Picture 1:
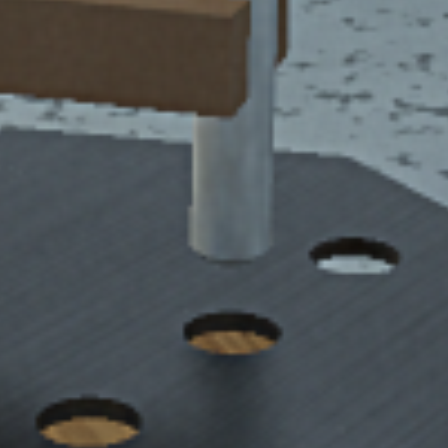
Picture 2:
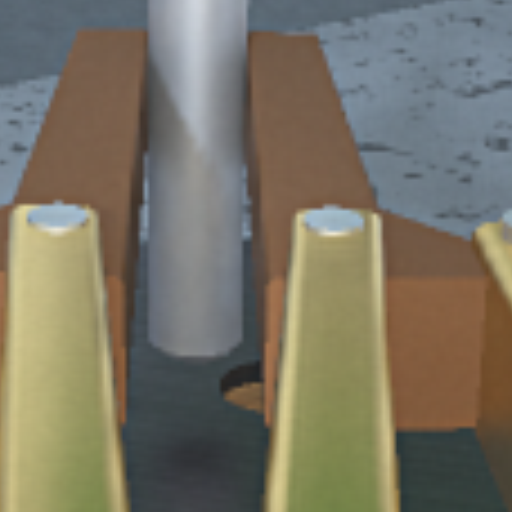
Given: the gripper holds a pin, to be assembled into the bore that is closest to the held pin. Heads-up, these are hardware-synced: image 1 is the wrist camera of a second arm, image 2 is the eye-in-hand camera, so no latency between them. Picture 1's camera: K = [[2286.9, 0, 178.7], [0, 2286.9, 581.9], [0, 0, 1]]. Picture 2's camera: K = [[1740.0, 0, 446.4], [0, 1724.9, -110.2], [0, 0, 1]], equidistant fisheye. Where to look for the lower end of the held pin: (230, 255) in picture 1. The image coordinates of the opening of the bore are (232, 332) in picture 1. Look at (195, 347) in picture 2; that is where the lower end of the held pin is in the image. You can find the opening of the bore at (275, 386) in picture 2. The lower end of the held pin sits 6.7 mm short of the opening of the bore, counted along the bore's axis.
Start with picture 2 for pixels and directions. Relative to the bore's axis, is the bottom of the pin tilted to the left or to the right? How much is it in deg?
0°
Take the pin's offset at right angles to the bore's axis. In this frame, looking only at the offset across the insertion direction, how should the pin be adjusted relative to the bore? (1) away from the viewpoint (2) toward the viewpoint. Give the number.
1
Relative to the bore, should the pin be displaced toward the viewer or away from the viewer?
Away from the viewer
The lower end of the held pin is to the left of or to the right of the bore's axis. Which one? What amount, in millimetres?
9.2 mm left
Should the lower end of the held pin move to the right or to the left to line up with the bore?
Right
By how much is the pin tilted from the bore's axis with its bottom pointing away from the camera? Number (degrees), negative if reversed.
0
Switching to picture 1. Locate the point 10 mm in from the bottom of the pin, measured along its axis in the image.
(231, 184)
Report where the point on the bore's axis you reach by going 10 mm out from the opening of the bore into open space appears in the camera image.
(234, 262)
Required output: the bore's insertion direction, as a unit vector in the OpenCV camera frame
[-0.01, 0.86, 0.52]
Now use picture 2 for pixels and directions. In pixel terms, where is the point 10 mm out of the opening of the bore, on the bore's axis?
(276, 310)
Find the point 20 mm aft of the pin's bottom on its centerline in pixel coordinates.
(195, 186)
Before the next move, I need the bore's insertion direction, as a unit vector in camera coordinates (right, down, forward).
[-0.05, 0.98, 0.20]
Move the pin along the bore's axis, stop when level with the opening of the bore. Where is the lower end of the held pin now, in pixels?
(195, 399)
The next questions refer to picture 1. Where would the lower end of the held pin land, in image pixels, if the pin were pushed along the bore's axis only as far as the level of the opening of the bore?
(228, 301)
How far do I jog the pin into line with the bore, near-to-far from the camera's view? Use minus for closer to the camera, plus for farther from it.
-9.9 mm
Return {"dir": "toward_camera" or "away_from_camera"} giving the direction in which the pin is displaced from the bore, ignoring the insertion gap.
{"dir": "away_from_camera"}
